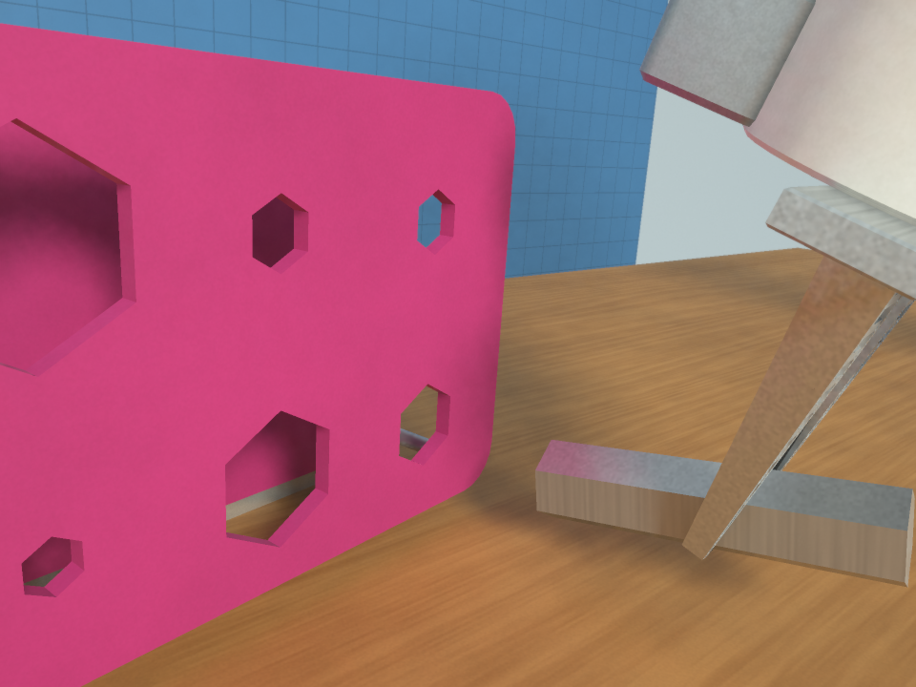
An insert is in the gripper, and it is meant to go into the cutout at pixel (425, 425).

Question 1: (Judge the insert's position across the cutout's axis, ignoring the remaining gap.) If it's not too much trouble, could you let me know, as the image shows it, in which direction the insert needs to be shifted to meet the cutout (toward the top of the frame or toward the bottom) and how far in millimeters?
Toward the top of the frame, 1.8 mm
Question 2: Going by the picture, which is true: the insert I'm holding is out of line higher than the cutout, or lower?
lower
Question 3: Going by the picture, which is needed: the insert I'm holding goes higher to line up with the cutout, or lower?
higher
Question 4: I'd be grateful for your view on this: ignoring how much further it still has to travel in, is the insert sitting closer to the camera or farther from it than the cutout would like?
farther
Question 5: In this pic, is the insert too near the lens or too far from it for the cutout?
Too far
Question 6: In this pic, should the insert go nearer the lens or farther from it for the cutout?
Nearer
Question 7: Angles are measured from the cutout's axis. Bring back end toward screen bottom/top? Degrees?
Toward screen bottom, 10°
